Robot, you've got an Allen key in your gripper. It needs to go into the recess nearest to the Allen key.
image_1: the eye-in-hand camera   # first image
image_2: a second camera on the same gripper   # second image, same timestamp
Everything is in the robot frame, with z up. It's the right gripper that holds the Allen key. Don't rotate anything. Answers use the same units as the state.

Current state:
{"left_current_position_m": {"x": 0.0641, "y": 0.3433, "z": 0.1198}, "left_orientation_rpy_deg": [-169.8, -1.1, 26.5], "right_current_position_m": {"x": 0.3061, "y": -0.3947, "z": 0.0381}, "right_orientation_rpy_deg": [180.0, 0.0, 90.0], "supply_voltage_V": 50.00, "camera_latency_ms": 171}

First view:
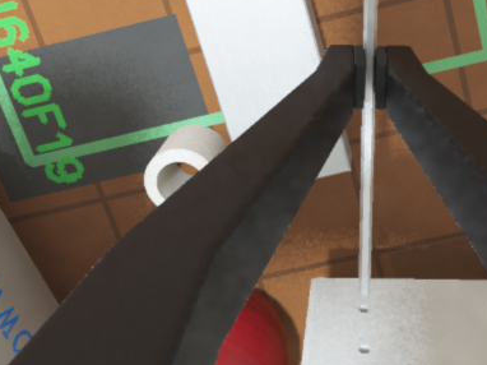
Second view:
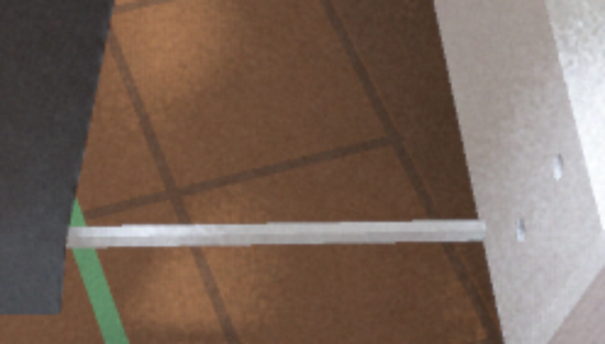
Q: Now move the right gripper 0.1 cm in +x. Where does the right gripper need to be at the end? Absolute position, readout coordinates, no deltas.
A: {"x": 0.3071, "y": -0.3947, "z": 0.0381}
